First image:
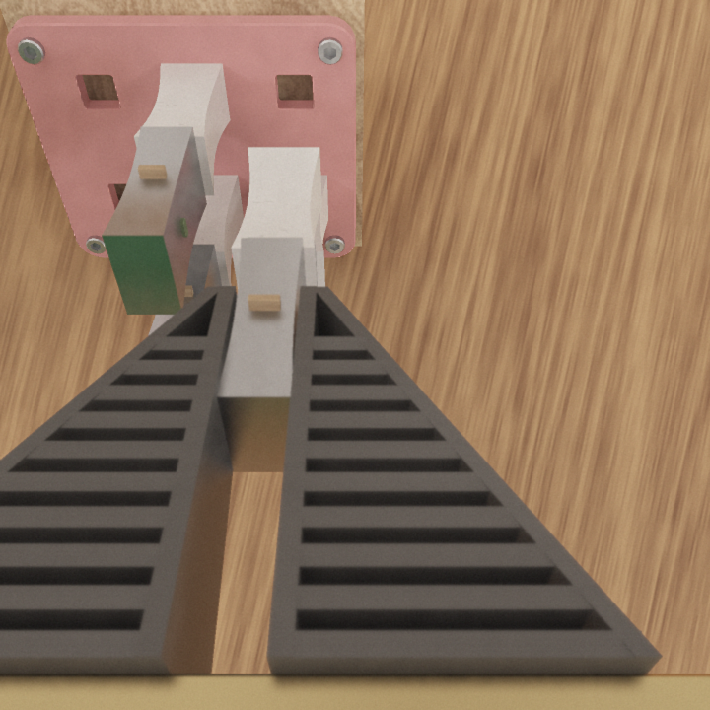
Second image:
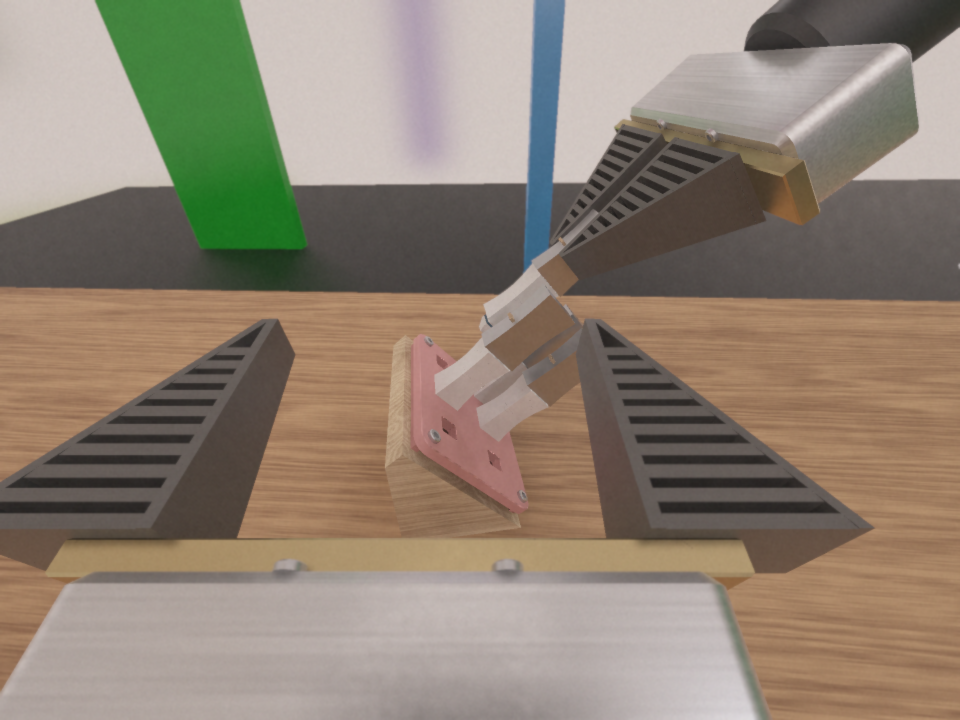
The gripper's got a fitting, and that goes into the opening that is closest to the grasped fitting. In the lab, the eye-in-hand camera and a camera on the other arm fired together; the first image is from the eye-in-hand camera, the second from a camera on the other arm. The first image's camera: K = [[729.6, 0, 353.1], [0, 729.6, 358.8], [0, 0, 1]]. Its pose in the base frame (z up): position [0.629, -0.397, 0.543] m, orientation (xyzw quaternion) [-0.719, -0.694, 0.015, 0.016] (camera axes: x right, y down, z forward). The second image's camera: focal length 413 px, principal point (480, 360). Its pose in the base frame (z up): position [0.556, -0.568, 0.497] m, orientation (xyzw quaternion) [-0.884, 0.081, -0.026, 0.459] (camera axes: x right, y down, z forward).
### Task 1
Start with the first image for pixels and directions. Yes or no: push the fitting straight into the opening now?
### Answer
Yes. It's lined up and straight, so slide it straight in.
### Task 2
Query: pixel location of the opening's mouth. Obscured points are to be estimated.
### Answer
(294, 92)
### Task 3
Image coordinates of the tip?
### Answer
(288, 155)
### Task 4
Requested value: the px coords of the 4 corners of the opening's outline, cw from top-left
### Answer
(274, 75), (312, 75), (313, 109), (277, 109)
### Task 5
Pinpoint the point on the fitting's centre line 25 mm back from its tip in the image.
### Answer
(280, 235)
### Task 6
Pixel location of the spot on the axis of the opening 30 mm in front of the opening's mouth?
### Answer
(286, 170)
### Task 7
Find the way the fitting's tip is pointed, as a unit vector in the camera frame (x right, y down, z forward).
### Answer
[0.00, -0.75, 0.66]
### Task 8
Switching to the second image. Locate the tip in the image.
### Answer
(482, 330)
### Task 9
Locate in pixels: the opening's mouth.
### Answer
(442, 363)
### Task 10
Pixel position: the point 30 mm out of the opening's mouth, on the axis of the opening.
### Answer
(490, 324)
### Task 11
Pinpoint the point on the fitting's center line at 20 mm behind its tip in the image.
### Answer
(516, 303)
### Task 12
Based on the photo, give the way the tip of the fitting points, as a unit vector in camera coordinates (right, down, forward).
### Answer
[-0.75, 0.59, 0.29]
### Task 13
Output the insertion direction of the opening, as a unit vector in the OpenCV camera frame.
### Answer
[-0.75, 0.59, 0.29]
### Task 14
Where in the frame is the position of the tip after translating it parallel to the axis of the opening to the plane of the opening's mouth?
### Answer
(442, 363)
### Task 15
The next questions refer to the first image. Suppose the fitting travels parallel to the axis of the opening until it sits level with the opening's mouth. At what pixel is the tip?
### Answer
(295, 92)
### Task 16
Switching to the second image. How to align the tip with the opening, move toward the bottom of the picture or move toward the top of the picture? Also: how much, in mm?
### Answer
0 mm
